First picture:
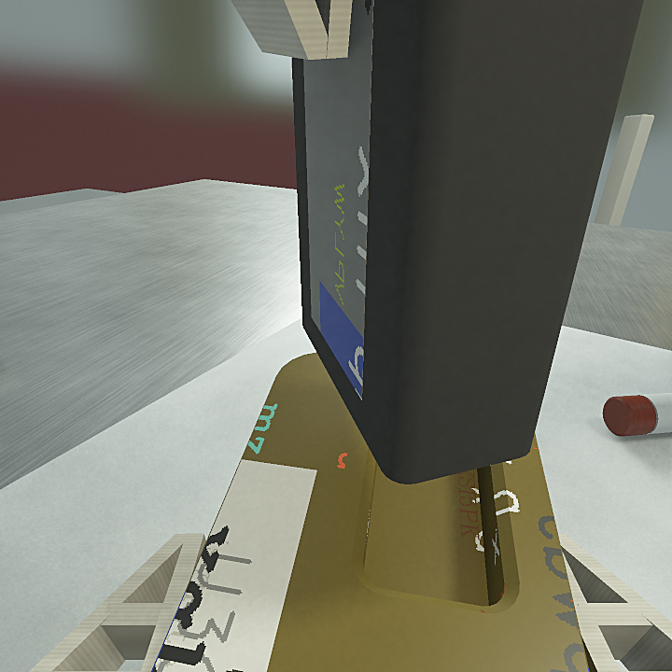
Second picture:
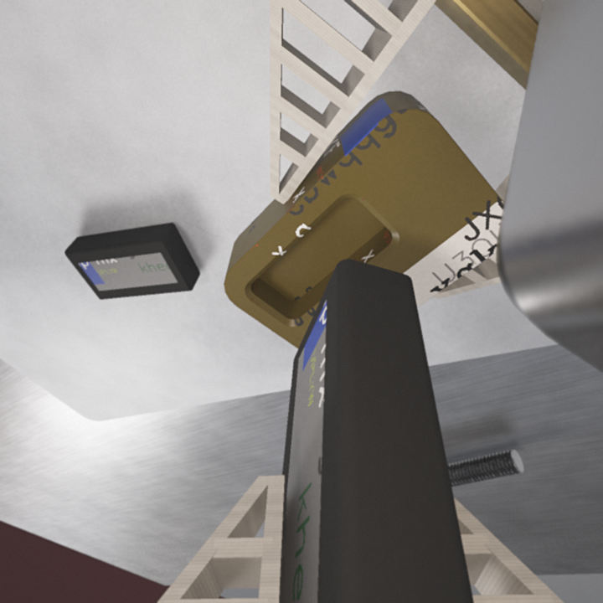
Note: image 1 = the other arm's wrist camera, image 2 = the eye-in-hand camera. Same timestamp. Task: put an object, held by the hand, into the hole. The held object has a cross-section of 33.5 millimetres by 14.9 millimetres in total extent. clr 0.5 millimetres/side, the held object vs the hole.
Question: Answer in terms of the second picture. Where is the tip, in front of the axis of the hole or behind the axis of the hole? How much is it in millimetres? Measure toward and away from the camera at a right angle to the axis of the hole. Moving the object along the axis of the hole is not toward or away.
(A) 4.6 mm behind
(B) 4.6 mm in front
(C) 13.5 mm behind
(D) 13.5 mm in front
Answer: A
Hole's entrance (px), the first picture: [434, 464]

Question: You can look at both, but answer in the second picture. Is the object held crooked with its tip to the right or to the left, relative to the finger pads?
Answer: Right

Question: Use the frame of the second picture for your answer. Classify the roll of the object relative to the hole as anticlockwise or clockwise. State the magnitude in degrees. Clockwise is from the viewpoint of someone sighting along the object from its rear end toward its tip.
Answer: Anticlockwise, 27 degrees
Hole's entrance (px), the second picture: [318, 267]
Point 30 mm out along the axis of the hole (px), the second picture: [324, 359]
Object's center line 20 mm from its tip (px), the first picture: [404, 209]
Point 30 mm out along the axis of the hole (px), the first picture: [471, 269]

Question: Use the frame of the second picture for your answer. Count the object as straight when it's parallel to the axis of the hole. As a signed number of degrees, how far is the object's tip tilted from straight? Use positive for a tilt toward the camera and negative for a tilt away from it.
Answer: +6°
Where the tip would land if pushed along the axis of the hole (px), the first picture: [385, 462]

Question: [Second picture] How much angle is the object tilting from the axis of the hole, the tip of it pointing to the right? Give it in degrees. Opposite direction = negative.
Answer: 5

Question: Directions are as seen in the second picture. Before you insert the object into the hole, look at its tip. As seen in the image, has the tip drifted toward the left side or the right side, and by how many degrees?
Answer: The right side, 5 degrees
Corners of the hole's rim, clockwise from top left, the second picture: [245, 291], [350, 194], [398, 241], [293, 326]
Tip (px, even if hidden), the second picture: [346, 322]

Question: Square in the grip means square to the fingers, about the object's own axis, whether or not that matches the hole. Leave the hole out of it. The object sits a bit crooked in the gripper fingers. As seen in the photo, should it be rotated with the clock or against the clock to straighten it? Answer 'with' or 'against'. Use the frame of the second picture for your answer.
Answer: against

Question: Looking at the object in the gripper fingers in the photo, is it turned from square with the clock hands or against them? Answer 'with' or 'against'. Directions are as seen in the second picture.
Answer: with
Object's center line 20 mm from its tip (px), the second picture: [348, 404]
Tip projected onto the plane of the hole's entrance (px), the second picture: [341, 281]
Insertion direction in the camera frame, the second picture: [0.00, -0.61, 0.80]
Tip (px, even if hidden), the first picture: [393, 379]
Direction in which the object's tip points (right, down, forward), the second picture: [0.06, -0.69, 0.72]

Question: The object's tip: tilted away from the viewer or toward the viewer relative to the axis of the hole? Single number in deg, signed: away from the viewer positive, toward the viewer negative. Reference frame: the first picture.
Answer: -7
